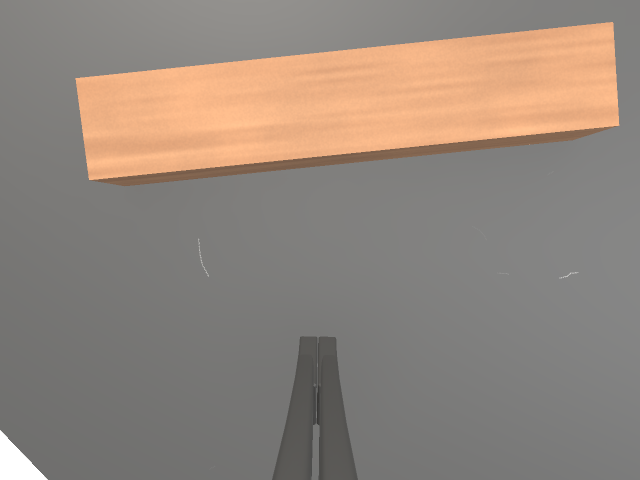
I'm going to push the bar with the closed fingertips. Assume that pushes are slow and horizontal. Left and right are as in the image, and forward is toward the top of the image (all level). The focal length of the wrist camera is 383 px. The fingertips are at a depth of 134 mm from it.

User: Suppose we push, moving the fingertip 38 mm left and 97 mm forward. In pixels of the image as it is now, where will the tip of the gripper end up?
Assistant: [203, 70]

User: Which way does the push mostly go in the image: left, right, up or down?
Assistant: up

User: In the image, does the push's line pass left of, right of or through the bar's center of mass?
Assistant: Left of it

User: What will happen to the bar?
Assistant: It slides, and turns clockwise by about 25° (seen from above).
